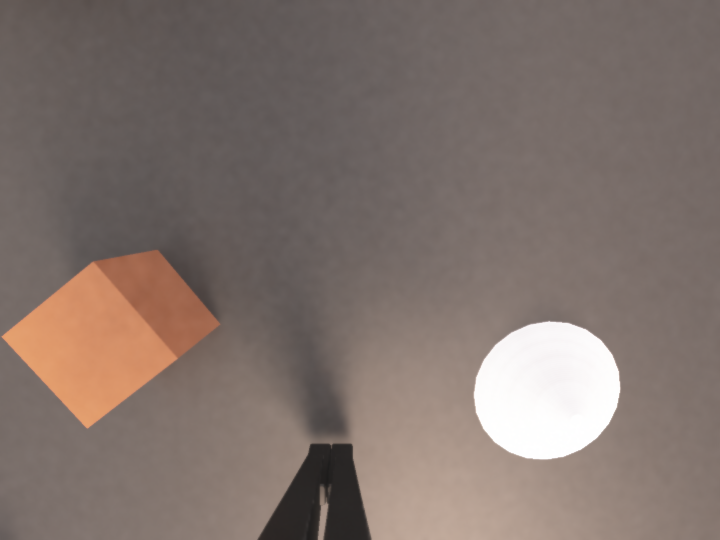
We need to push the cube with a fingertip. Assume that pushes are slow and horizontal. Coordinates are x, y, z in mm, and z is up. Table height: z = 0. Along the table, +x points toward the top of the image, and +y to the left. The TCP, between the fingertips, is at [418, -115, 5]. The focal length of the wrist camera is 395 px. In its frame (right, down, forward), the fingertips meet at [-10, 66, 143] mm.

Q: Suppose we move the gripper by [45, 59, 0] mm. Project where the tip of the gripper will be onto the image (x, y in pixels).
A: [159, 330]

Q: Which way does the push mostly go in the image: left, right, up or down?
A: left

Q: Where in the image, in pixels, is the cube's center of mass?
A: [126, 329]

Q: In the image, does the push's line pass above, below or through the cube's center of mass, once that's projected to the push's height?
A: Through it

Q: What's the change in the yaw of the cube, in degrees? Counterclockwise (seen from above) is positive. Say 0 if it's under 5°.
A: 0

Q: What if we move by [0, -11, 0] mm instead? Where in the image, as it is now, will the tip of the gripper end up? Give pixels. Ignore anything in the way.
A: [362, 451]

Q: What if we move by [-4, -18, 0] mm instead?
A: [381, 462]
